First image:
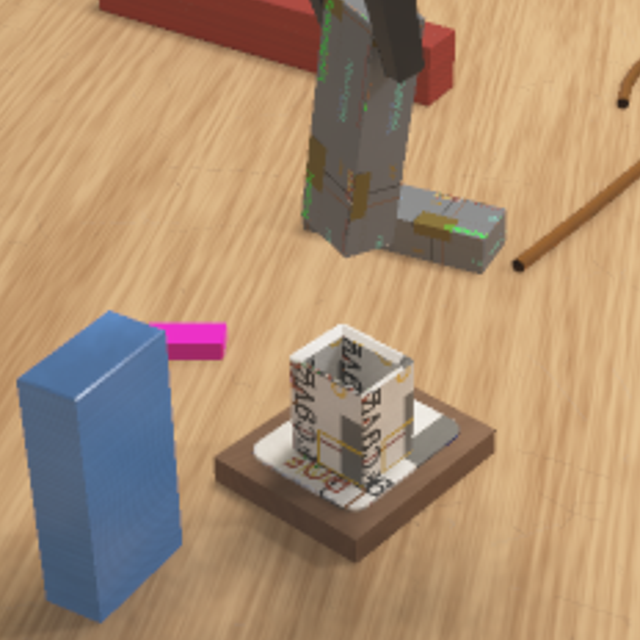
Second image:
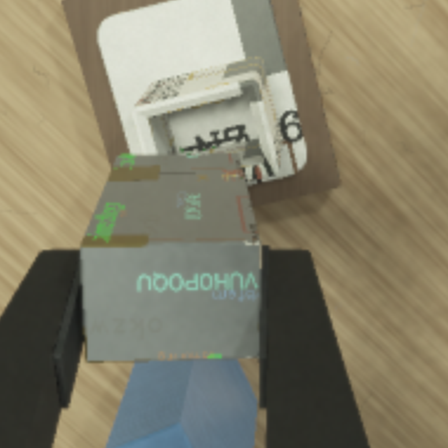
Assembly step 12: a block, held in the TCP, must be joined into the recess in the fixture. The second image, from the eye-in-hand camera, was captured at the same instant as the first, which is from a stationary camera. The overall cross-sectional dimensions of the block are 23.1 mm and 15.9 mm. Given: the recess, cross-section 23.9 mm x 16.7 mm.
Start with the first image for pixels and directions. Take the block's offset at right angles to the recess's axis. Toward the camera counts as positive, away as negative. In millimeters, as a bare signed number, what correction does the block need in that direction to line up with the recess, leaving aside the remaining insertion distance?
1

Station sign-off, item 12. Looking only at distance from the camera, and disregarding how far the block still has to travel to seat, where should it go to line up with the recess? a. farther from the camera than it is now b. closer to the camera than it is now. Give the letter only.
b

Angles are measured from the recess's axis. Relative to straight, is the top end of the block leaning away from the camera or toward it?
It leans 2 degrees toward the camera.

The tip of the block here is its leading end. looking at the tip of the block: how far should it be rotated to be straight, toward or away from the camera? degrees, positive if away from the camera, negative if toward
-2°

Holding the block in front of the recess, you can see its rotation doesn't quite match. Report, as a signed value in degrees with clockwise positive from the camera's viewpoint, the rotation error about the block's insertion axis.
+14 degrees

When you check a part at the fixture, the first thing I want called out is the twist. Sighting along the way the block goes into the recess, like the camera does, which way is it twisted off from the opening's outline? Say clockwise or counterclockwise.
clockwise

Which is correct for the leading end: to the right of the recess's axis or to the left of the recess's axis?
left

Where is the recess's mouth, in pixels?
[352, 358]

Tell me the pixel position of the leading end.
[346, 230]

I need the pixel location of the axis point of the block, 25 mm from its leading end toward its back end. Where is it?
[355, 158]

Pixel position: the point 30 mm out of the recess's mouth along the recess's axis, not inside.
[351, 276]

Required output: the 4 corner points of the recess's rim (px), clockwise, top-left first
[302, 355], [342, 330], [401, 360], [362, 387]

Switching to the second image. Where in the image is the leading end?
[179, 194]

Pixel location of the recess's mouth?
[205, 141]

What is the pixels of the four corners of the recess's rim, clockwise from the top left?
[145, 119], [246, 94], [264, 164], [165, 187]

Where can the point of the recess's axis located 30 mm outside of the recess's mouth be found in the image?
[193, 173]

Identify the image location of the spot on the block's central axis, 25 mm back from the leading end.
[177, 222]

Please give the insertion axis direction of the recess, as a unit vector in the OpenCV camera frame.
[0.01, -0.32, 0.95]

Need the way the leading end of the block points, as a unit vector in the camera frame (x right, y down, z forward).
[-0.08, -0.24, 0.97]

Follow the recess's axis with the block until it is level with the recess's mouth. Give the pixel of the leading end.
[199, 143]

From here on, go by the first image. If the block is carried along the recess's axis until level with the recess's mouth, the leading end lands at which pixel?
[348, 356]

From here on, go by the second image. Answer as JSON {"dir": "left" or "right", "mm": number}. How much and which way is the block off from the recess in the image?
{"dir": "left", "mm": 1}

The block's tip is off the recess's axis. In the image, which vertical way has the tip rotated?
Down

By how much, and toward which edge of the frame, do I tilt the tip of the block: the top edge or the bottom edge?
4° toward the top edge
